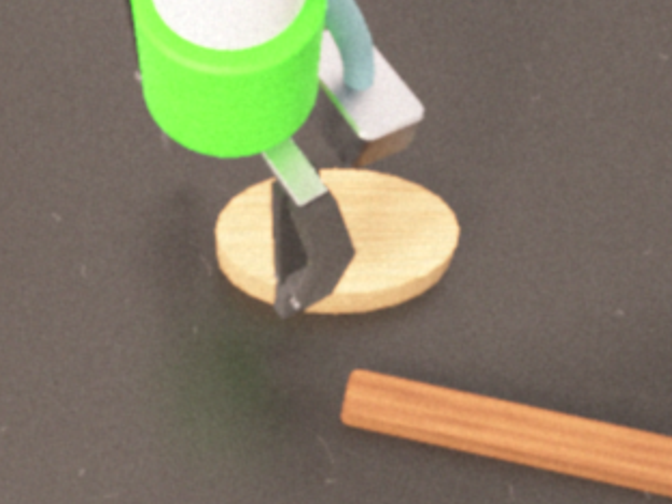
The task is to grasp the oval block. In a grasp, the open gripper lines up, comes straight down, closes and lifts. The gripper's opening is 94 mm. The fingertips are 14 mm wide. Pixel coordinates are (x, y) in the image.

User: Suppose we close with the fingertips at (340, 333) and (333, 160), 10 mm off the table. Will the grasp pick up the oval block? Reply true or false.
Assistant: true
